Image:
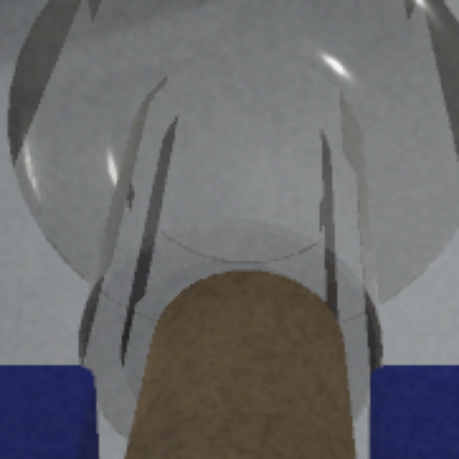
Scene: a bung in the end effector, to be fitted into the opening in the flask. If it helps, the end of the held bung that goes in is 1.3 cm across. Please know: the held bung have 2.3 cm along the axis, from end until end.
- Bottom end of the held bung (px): (248, 353)
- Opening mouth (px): (230, 355)
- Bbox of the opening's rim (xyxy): [120, 260, 339, 446]
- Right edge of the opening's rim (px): (339, 362)
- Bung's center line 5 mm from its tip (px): (244, 409)
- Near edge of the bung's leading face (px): (254, 270)
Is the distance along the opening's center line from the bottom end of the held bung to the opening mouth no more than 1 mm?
Yes
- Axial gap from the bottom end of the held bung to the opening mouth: 0.2 mm
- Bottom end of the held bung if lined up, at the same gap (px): (230, 357)
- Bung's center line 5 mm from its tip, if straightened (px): (244, 409)
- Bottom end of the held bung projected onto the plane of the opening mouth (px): (248, 352)
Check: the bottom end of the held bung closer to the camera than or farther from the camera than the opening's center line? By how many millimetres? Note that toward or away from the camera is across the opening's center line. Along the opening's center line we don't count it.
Closer, 0.3 mm
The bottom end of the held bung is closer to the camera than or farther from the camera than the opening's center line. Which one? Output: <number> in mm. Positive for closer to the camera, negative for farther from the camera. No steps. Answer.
0.3
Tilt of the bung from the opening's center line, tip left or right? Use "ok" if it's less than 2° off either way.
ok
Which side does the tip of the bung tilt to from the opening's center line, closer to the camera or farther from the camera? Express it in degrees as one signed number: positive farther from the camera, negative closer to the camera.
0
